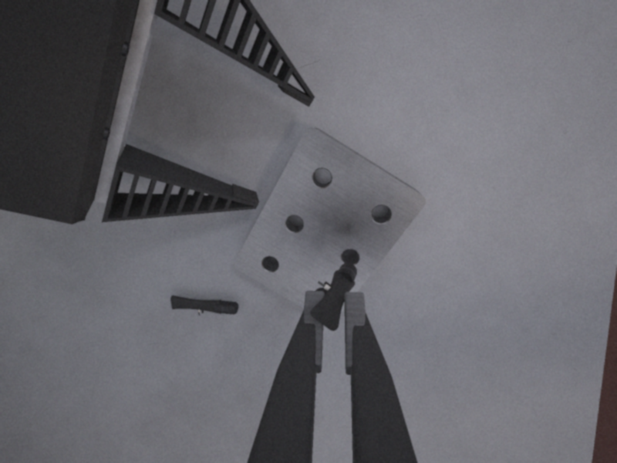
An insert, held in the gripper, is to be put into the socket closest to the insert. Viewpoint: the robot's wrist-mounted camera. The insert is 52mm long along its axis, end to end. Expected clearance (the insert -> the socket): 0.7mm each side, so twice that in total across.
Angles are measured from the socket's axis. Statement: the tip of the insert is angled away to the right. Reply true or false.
true
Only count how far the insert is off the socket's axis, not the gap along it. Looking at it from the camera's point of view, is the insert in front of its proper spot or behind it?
front
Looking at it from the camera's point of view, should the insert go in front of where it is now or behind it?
behind
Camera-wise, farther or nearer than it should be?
Nearer
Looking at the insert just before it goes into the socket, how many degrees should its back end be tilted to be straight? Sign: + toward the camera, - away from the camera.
-6.3°
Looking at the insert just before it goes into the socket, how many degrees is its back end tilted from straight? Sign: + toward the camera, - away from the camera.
+6.3°
